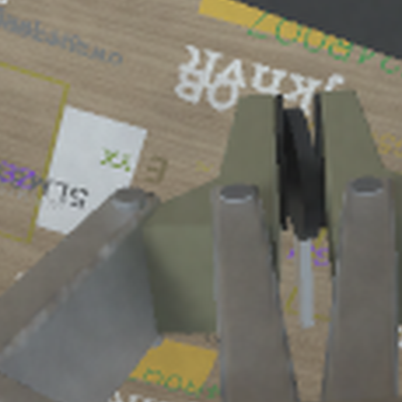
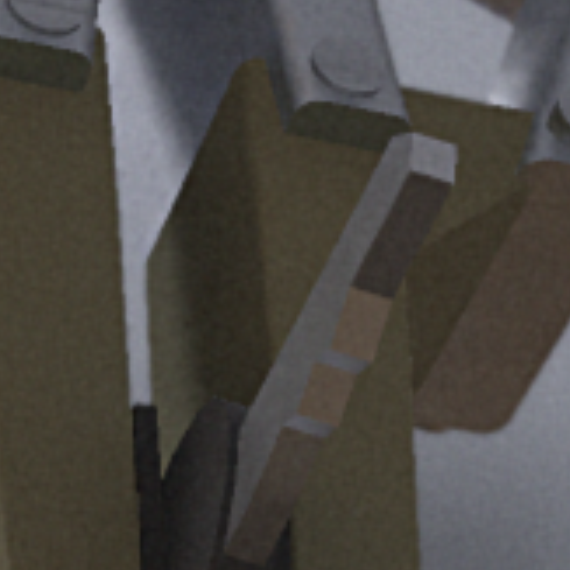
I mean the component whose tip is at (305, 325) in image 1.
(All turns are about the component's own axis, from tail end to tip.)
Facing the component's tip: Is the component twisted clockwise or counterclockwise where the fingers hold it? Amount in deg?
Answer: clockwise, 10°
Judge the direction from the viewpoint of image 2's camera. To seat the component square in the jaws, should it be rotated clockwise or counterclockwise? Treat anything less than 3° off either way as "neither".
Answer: counterclockwise
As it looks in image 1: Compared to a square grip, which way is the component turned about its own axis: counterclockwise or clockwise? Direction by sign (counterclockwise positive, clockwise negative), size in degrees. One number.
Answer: 10
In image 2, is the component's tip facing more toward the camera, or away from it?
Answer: toward
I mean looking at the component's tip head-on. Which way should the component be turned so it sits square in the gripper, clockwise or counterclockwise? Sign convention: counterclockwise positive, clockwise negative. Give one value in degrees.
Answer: 10
